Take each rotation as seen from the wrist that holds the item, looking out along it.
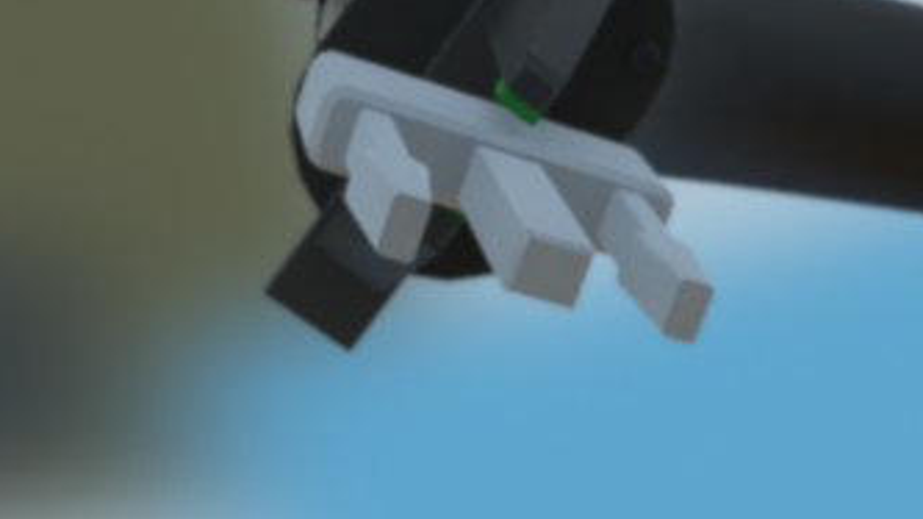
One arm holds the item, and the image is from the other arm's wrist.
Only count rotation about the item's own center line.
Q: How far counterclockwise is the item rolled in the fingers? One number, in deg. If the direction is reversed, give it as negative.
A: -17.7
